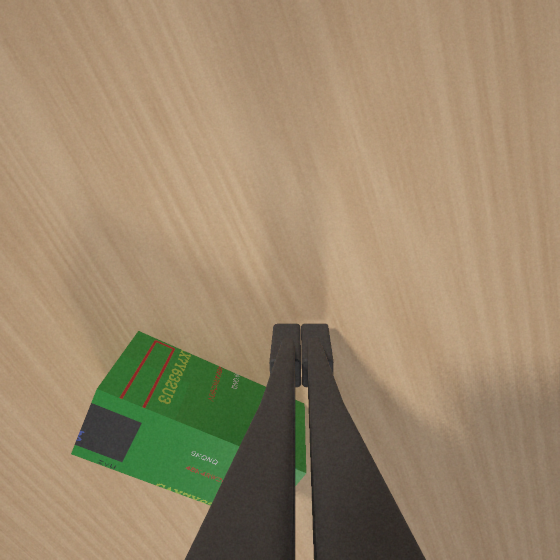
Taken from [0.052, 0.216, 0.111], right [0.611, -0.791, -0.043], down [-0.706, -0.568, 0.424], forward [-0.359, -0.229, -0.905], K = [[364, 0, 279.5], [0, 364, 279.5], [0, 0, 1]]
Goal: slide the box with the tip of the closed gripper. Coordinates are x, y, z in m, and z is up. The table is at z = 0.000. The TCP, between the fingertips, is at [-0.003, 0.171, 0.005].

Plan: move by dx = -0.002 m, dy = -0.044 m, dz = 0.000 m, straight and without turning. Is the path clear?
Yes.

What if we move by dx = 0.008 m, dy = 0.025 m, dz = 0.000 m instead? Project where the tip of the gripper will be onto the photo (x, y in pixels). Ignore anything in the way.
[255, 277]

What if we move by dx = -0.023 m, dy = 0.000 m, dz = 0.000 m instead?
[261, 377]

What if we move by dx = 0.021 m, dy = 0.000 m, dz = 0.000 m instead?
[341, 294]
